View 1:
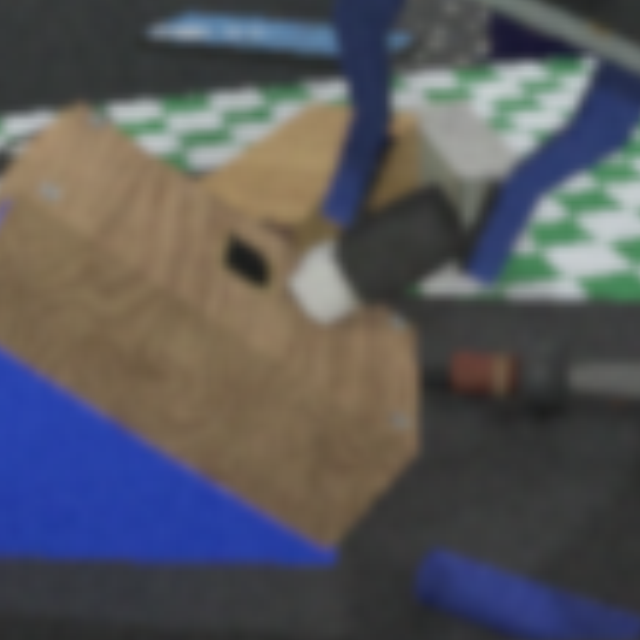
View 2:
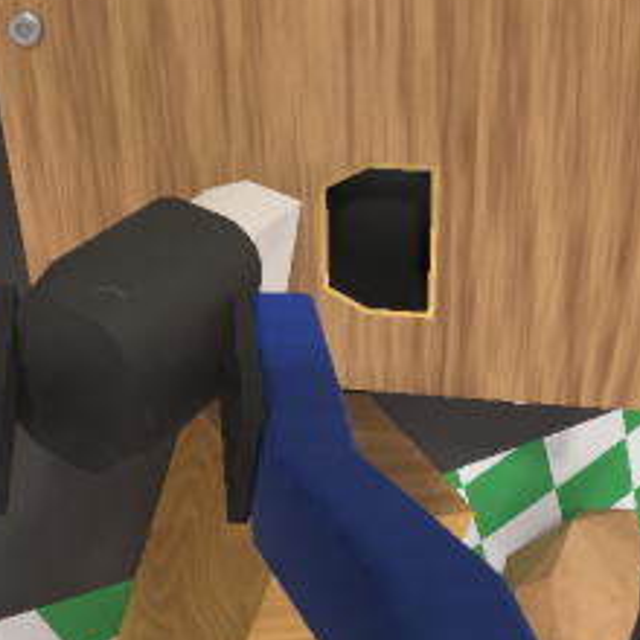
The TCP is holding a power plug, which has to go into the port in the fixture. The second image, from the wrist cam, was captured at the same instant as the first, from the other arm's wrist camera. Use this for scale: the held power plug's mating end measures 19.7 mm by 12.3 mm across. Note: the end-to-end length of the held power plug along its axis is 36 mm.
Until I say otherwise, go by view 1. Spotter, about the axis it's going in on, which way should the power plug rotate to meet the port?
Counterclockwise
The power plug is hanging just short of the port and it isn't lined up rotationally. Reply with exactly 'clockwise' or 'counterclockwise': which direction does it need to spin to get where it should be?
counterclockwise
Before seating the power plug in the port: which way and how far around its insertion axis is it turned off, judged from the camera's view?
clockwise 9.0°
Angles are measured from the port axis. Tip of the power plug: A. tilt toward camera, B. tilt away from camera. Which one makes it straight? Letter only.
A
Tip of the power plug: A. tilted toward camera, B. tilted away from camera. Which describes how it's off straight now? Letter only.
B
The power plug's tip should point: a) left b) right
b
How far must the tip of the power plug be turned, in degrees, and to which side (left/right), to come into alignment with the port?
21.1 degrees, right
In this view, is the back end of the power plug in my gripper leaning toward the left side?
No
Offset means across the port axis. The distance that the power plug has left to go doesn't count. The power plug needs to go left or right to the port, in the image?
Left
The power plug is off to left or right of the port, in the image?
Right
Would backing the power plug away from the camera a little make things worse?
Yes
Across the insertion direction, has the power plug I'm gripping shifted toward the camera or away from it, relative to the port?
It has shifted away from the camera.
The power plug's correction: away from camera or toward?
Toward the camera.
